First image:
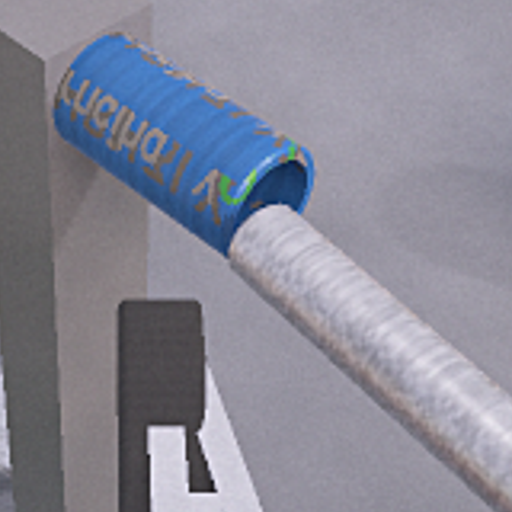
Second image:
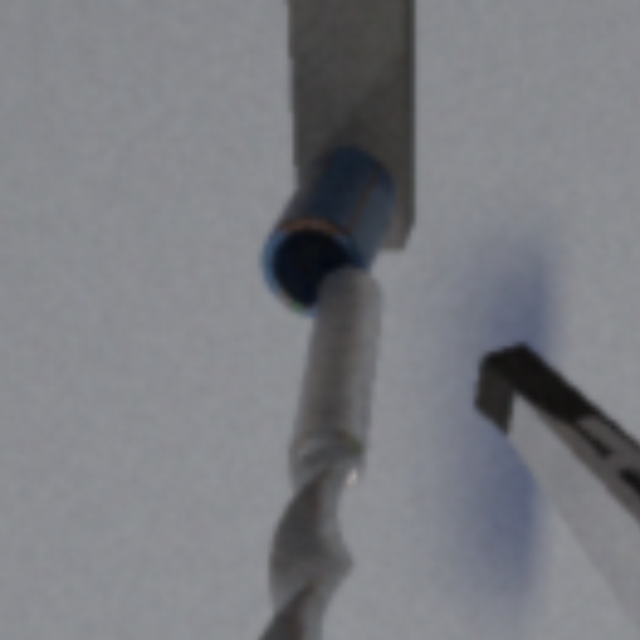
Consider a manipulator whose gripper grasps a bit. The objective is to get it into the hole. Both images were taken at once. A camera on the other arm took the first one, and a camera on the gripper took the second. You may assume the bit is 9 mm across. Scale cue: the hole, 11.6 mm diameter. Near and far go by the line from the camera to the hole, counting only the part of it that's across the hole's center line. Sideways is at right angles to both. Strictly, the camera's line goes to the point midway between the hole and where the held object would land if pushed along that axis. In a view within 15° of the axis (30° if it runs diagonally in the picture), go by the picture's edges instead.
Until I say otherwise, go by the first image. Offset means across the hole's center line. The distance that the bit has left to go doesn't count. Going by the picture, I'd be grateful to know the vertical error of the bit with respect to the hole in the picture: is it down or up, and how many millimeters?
Down, 3.3 mm
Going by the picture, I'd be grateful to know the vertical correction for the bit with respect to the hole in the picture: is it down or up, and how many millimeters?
Up, 3.3 mm
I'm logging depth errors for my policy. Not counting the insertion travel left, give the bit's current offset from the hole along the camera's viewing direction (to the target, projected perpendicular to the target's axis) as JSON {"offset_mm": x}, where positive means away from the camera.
{"offset_mm": -5.3}
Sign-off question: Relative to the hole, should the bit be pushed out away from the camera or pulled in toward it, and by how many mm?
Out away from the camera, 5.3 mm
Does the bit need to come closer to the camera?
No.
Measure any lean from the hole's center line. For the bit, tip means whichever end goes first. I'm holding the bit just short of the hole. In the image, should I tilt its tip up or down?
Down
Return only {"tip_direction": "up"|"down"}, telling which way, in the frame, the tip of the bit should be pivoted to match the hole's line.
{"tip_direction": "down"}
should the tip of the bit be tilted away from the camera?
no
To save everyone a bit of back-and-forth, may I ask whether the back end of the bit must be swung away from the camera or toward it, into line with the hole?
Away
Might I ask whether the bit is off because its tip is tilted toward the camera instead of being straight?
No
